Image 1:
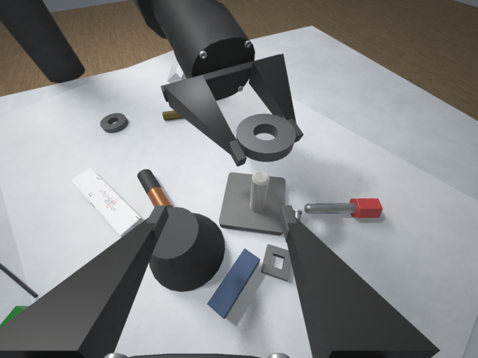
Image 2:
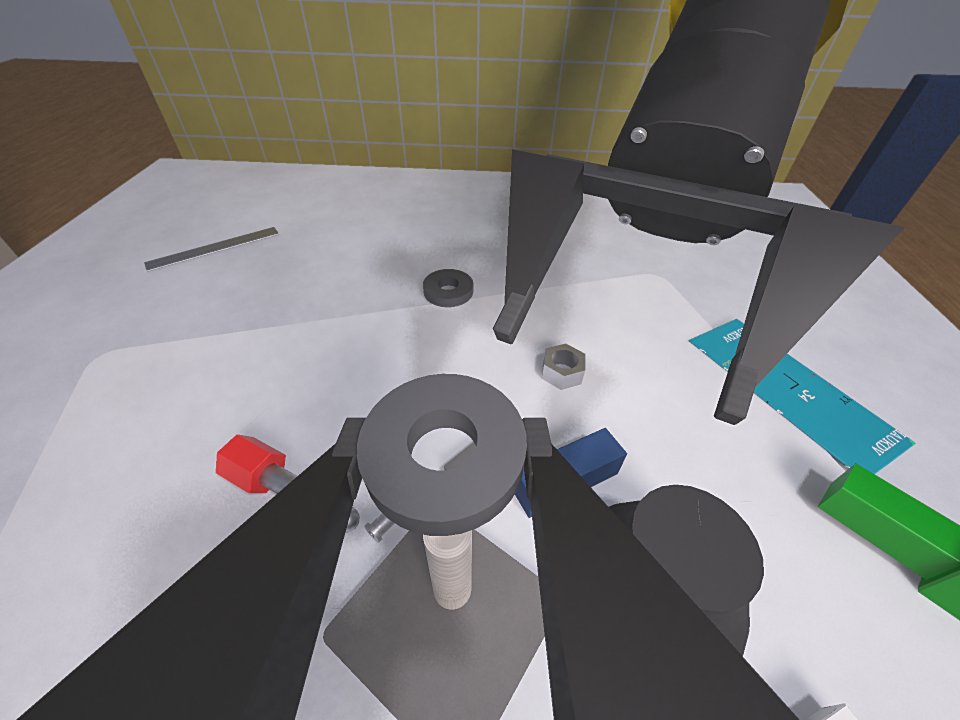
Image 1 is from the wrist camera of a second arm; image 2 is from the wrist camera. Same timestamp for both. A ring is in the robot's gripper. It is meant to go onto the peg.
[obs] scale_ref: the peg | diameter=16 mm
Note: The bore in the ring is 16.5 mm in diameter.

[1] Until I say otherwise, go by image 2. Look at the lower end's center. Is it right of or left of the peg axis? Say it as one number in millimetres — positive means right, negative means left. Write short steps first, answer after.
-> Lower end at (444, 456), peg at (447, 530)
Gap along the axis ≈ 44.8 mm
Pushed straight on, it lands at (450, 530)
Its miss has a component of 2.9 px right
Scale that way ≈ 3.12 px/mm
Offset = 2.9 / 3.12 = 0.9 mm
So: 0.9
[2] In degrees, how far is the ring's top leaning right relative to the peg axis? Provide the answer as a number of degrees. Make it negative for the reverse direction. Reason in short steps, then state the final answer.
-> Lower end at (444, 456)
10 mm back along its center line: (441, 434)
If it were straight, that would be at (442, 432)
The difference has a component of 1.0 px left
At about 4.35 px/mm, that's 1.0 / 4.35 = 0.2 mm
Its top leans asin(0.2 / 10) = 1° that way, so its lower end points right
So: -1
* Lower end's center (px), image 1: (264, 141)
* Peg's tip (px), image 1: (260, 176)
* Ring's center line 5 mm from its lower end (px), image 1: (265, 135)
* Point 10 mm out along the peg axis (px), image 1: (261, 170)
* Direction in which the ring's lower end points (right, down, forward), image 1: [0.02, 0.59, 0.81]
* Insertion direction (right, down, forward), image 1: [0.02, 0.56, 0.83]
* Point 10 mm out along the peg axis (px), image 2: (446, 517)
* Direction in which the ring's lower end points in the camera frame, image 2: [0.00, 0.67, 0.74]
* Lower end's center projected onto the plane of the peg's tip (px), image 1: (260, 177)
